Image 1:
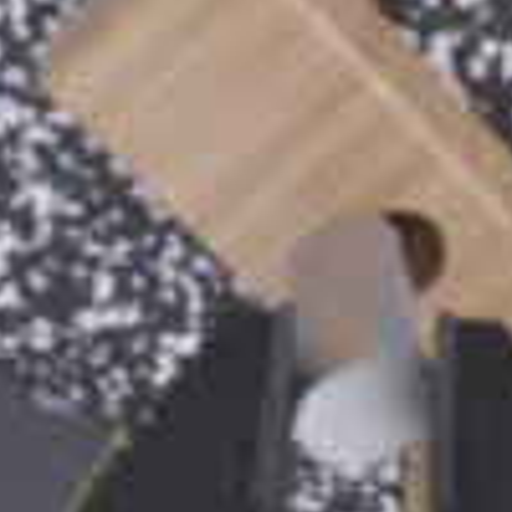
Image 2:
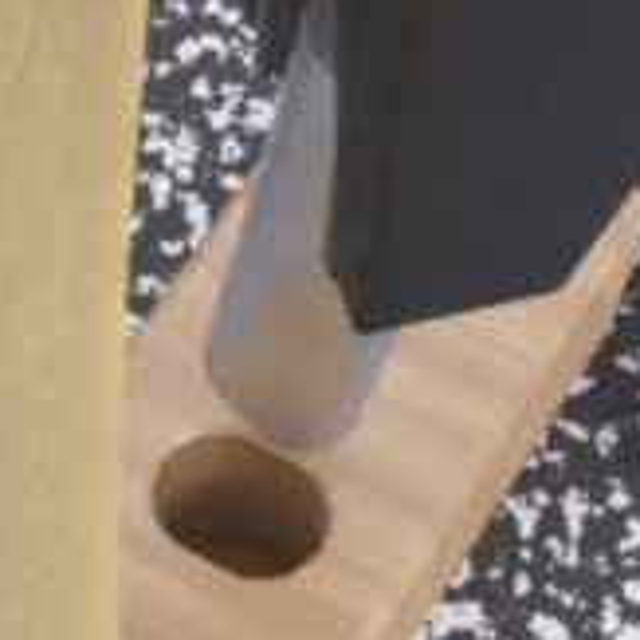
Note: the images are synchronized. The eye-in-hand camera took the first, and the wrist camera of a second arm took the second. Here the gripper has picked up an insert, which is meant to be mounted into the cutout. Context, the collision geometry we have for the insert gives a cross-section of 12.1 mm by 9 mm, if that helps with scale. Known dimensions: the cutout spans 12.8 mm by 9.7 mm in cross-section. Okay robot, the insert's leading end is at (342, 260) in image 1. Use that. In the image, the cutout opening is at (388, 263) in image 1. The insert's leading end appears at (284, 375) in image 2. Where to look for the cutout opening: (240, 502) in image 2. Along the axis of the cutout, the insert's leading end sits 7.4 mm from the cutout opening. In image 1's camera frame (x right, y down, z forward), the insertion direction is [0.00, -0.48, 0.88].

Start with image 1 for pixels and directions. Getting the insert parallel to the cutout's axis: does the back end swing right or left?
left

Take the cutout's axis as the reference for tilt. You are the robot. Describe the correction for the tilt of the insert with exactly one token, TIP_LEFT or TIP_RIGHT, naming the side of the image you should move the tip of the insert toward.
TIP_RIGHT

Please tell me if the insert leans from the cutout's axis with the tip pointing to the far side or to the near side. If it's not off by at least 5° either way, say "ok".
far side

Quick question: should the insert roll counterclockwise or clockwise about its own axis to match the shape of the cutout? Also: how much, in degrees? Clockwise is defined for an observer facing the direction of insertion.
counterclockwise, 13°

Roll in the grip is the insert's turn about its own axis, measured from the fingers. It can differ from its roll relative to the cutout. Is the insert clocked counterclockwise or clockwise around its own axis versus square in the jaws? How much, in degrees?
counterclockwise, 31°

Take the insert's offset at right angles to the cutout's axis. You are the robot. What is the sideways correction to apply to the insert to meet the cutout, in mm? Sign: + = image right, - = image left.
+5 mm

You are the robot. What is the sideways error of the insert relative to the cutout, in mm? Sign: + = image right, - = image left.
-5 mm

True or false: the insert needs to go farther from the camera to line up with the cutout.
True

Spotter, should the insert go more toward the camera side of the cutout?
No

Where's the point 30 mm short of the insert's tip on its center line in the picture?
(362, 387)

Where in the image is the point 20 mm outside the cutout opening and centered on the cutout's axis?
(383, 360)

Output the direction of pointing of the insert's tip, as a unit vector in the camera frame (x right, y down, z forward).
[-0.11, -0.39, 0.92]

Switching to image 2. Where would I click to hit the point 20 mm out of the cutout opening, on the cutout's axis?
(254, 339)

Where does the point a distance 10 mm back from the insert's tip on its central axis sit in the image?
(314, 298)

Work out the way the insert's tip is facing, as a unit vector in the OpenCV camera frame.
[-0.13, 0.28, 0.95]

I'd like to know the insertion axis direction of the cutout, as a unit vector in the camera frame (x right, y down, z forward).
[0.00, 0.35, 0.94]

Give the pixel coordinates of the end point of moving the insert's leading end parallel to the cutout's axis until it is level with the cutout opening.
(277, 433)

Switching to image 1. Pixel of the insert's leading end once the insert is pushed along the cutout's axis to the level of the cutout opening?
(345, 227)
